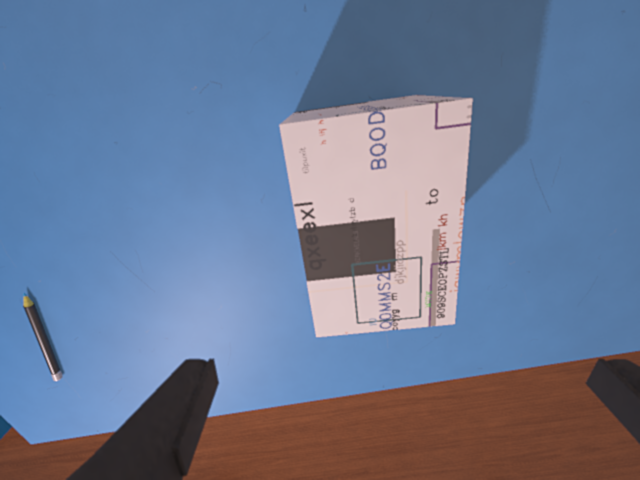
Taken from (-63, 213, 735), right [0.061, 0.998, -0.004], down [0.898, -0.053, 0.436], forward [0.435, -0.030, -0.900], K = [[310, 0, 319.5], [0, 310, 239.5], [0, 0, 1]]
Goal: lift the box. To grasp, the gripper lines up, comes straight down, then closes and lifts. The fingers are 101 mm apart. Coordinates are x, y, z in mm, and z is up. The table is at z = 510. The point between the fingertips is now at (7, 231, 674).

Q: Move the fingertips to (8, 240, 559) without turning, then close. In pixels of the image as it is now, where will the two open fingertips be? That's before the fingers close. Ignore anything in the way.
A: (288, 215) and (456, 215)

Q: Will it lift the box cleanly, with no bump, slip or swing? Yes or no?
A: Yes
